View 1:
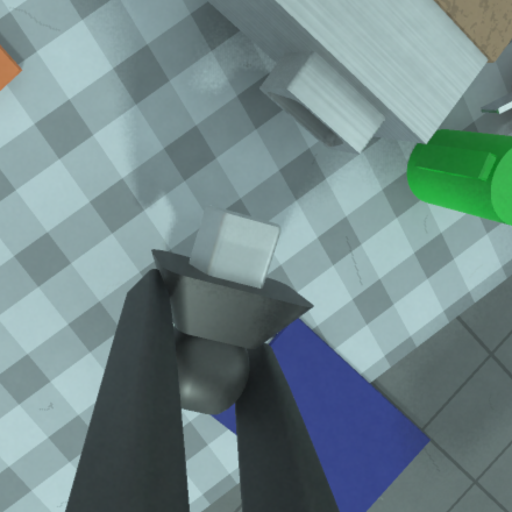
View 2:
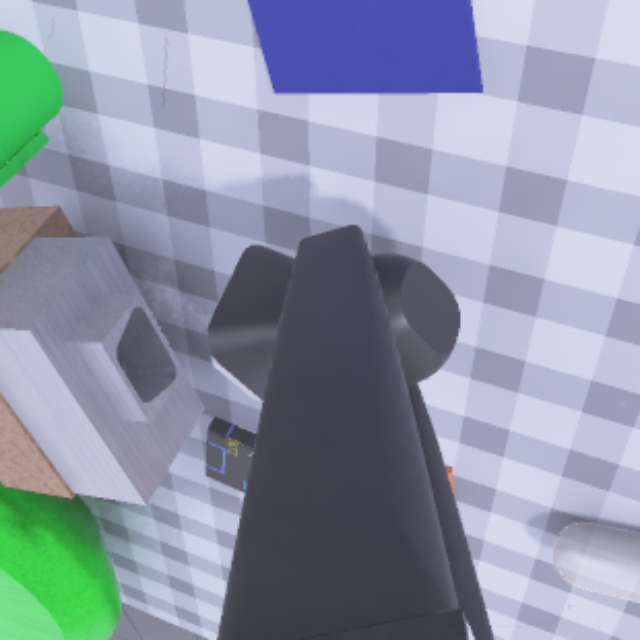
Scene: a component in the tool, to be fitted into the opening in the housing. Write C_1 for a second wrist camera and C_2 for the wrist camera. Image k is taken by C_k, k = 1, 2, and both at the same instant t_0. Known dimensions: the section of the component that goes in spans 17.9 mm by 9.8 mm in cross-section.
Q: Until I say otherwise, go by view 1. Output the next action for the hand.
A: Tilt the component's rear end 19° to the left and 9° toward the viewer, pivoting on its tip. Turn it 8° clockwise, as seen from its rear end. Shift the component 1.7 mm to the left. Then slide it straight in.
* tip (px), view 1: (248,217)
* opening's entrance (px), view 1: (308,120)
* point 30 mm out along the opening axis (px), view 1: (226,234)
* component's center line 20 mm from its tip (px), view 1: (221,303)
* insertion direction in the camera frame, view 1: [0.58, -0.81, -0.06]
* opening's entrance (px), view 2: (145,359)
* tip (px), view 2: (242,362)
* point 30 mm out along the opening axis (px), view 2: (272,368)
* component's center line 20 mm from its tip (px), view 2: (319,340)
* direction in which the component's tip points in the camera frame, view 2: [-0.69, 0.27, 0.67]
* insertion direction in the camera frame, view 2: [-0.86, 0.01, 0.51]
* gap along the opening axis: 24.3 mm
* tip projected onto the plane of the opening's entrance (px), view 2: (140,355)
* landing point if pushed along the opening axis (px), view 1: (315,125)
